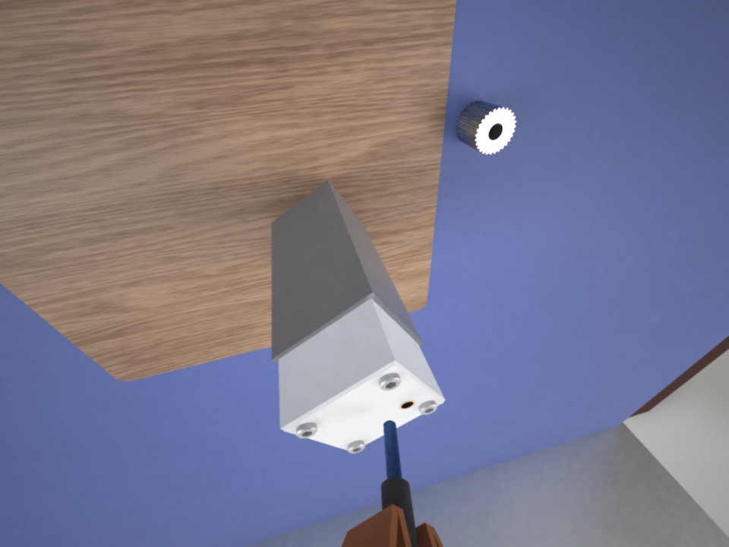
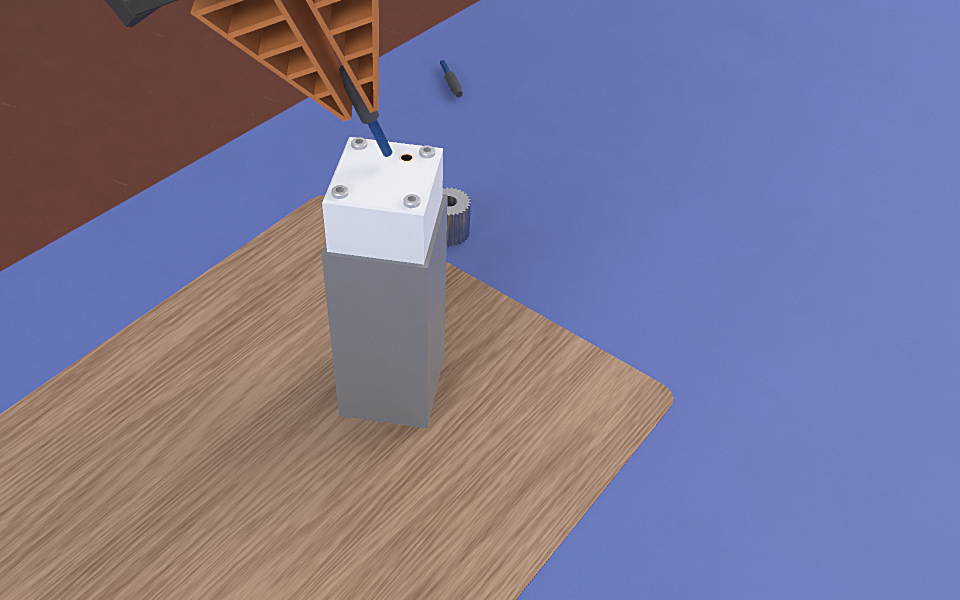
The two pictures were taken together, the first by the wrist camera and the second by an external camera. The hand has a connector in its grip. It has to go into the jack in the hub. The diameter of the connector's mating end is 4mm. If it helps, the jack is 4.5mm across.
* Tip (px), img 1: (389, 423)
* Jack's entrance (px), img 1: (407, 405)
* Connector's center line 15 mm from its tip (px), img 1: (394, 474)
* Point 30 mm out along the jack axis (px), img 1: (449, 519)
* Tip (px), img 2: (388, 154)
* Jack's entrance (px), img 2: (406, 157)
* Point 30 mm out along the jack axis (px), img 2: (405, 92)
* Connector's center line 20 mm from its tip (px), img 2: (368, 113)
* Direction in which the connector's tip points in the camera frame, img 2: [0.31, 0.66, 0.68]
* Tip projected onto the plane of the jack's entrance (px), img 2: (388, 164)
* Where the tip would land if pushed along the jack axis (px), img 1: (384, 408)

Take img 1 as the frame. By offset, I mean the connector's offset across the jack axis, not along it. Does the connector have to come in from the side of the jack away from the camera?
No

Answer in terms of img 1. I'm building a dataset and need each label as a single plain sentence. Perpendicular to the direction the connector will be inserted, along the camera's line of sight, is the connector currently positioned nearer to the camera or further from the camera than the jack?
It is positioned nearer to the camera.

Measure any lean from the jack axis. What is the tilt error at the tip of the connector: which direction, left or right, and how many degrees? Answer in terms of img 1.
Right, 9.9°

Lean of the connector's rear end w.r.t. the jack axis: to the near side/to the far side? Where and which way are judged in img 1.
Near side

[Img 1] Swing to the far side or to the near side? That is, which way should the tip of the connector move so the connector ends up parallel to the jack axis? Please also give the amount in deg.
Near side, 18.2 degrees

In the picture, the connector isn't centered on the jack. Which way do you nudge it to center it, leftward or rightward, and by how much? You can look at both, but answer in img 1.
Rightward, 7.3 mm
